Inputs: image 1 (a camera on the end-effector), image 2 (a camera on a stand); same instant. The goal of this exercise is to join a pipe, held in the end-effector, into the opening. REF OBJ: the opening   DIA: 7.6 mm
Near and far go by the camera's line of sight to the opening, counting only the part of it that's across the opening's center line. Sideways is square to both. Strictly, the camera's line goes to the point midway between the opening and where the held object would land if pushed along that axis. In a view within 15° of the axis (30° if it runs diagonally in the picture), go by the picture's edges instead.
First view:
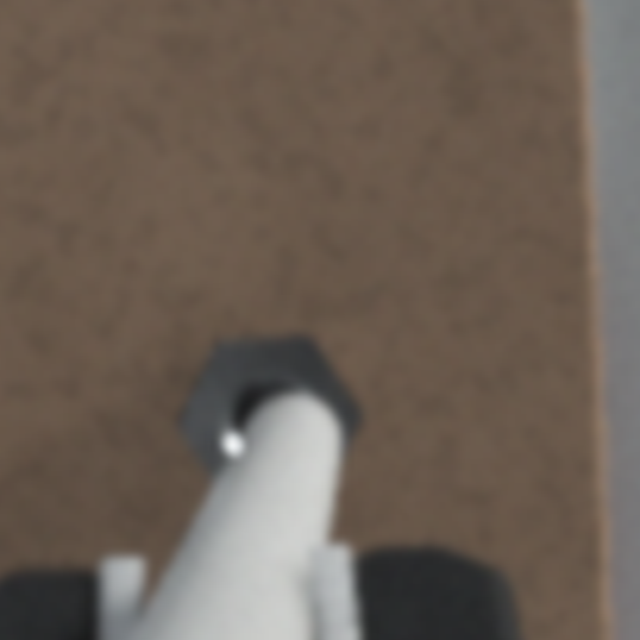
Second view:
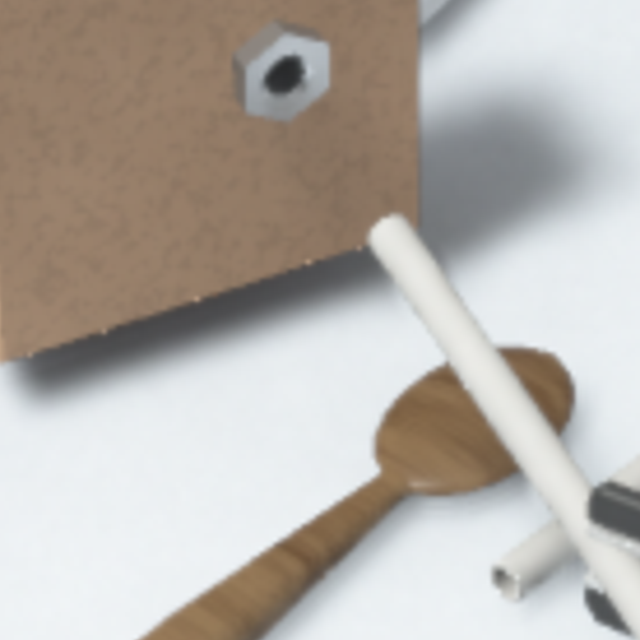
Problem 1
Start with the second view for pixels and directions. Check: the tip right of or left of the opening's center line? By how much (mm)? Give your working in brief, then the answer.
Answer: Tip at (388,233), opening at (287,78)
Gap along the axis ≈ 45.1 mm
Pushed straight in, it lands at (266,82)
Its miss has a component of 18.5 px left
Scale that way ≈ 5.99 px/mm
Offset = 18.5 / 5.99 = 3.1 mm
=> 3.1 mm left

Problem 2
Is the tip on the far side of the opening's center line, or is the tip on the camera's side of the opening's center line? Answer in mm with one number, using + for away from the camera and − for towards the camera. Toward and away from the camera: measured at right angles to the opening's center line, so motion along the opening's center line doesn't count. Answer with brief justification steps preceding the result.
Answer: Tip at (388,233), opening at (287,78)
Gap along the axis ≈ 45.1 mm
Pushed straight in, it lands at (266,82)
Its miss has a component of 10.4 px towards the camera
Scale that way ≈ 4.44 px/mm
Offset = 10.4 / 4.44 = 2.3 mm
=> -2.3

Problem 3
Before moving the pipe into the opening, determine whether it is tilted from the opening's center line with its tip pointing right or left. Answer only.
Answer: Right

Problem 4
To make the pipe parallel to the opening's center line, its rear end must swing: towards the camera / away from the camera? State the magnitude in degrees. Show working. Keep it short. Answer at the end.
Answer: Tip at (388,233)
50 mm back along its center line: (538,451)
If it were straight, that would be at (546,427)
The difference has a component of 13.2 px away from the camera
At about 4.63 px/mm, that's 13.2 / 4.63 = 2.9 mm
Its rear end leans asin(2.9 / 50) = 3° that way, so its tip points towards the camera
=> 3° towards
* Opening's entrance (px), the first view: (270,421)
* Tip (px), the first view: (293,442)
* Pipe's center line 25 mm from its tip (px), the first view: (278,486)
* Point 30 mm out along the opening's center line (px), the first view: (282,465)
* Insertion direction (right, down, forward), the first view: [-0.06, -0.15, 0.99]
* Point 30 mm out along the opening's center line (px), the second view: (367,176)
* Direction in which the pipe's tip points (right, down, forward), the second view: [-0.42, -0.44, 0.79]
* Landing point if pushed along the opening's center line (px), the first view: (273,380)
